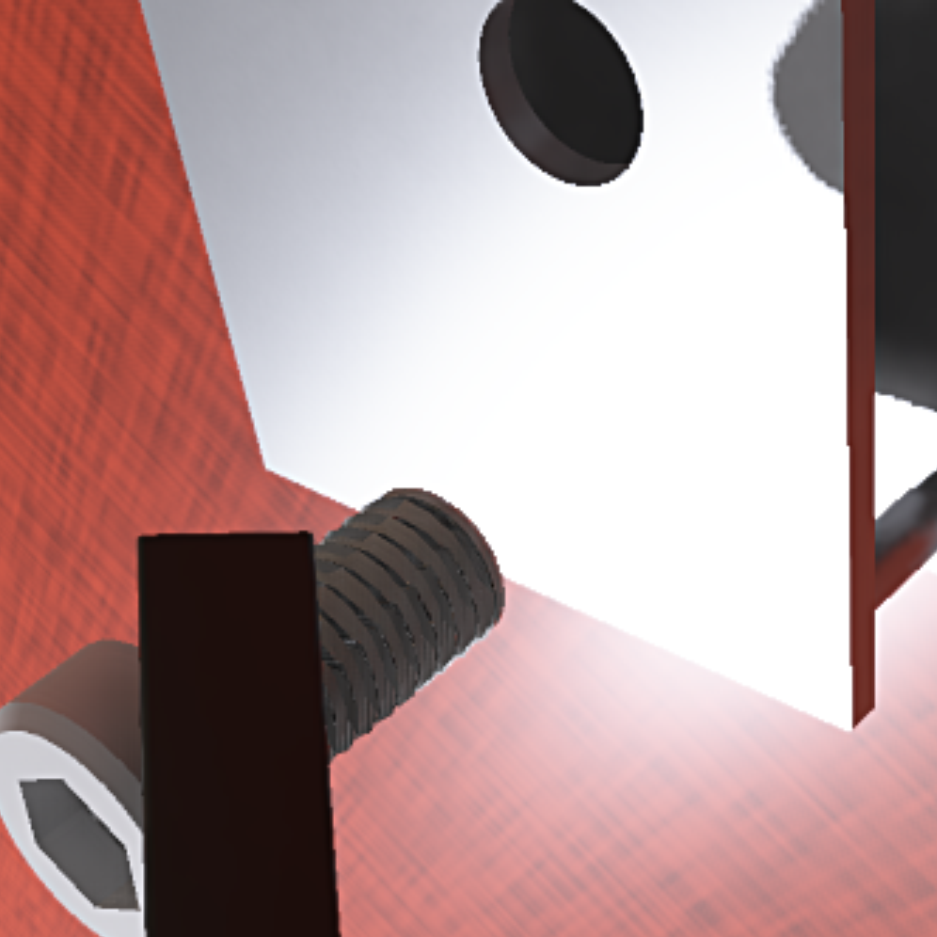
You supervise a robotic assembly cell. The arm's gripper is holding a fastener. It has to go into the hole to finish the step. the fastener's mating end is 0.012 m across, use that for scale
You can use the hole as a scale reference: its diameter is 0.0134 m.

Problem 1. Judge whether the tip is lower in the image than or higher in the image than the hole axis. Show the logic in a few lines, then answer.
Tip at [438, 561], hole at [558, 90]
Gap along the axis ≈ 21.4 mm
Pushed straight in, it lands at [647, 385]
Its miss has a component of 284.6 px down in the image
Scale that way ≈ 15.04 px/mm
Offset = 284.6 / 15.04 = 18.9 mm
So: Lower
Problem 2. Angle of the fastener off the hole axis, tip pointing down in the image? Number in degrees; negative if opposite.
2
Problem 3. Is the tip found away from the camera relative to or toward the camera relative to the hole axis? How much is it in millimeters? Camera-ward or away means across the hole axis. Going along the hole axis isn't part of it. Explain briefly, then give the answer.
Tip at [438, 561], hole at [558, 90]
Gap along the axis ≈ 21.4 mm
Pushed straight in, it lands at [647, 385]
Its miss has a component of 106.9 px away from the camera
Scale that way ≈ 9.97 px/mm
Offset = 106.9 / 9.97 = 10.7 mm
So: Away, 10.7 mm
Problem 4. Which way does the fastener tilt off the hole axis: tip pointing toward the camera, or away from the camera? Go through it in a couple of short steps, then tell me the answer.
Tip at [438, 561]
30 mm back along its center line: [116, 815]
If it were straight, that would be at [109, 839]
The difference has a component of 17.7 px toward the camera
At about 5.24 px/mm, that's 17.7 / 5.24 = 3.4 mm
Its back end leans asin(3.4 / 30) = 7° that way, so its tip points away from the camera
So: Away
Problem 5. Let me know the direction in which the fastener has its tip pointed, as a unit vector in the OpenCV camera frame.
[0.71, -0.56, 0.42]
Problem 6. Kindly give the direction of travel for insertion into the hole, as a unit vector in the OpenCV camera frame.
[0.73, -0.61, 0.31]
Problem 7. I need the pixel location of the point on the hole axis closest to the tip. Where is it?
[325, 266]
